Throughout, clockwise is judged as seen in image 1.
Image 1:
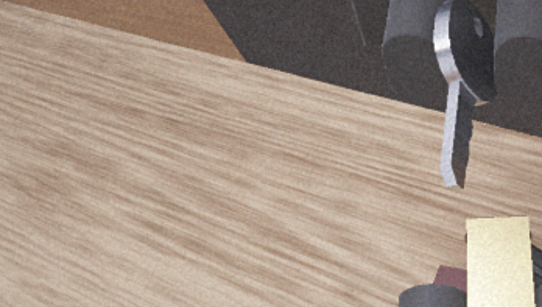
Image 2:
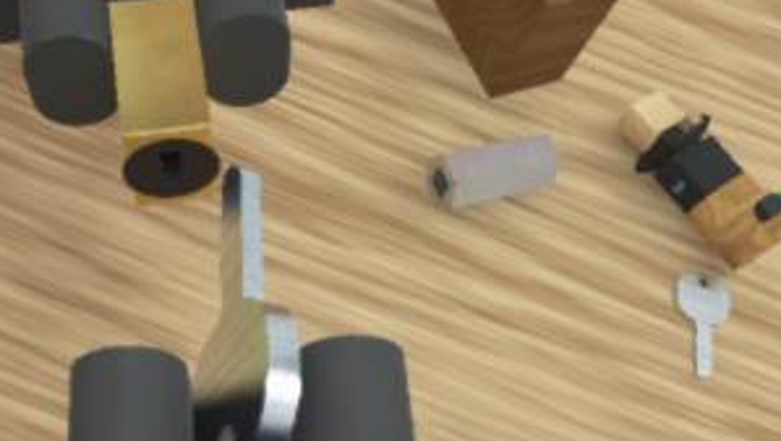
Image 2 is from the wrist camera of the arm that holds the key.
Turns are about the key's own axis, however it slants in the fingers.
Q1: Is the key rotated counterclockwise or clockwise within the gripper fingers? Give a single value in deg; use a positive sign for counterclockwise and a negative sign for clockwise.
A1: 27
